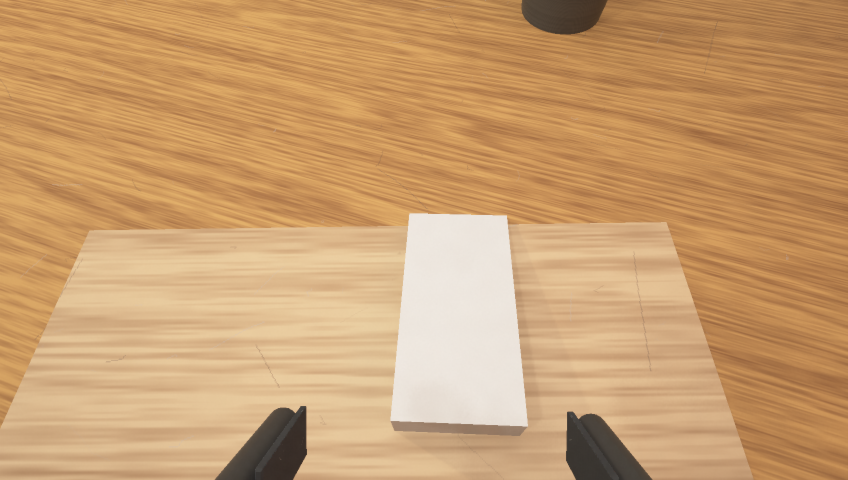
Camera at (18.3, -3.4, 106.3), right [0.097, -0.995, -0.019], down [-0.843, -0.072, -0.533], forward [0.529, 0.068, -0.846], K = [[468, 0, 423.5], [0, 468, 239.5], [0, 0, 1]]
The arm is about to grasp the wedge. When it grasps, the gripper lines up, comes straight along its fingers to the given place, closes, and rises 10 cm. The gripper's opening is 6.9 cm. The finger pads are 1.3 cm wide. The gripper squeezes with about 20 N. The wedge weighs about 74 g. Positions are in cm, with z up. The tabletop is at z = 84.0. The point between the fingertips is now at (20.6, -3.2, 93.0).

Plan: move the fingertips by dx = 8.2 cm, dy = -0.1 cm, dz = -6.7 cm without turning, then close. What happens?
The fingers miss it, and close on air.

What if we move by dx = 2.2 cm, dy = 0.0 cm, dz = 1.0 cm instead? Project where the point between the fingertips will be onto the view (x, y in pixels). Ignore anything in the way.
(442, 342)
